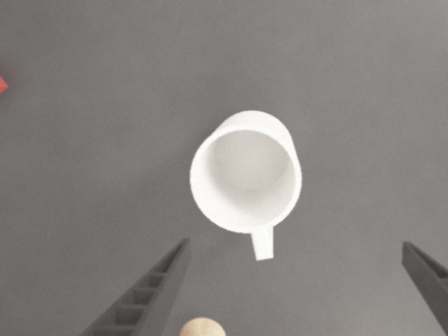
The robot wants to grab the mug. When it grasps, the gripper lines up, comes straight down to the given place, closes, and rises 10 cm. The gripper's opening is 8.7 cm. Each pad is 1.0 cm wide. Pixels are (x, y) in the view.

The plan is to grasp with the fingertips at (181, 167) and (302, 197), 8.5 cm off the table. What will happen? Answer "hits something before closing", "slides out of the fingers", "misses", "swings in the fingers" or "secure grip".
secure grip
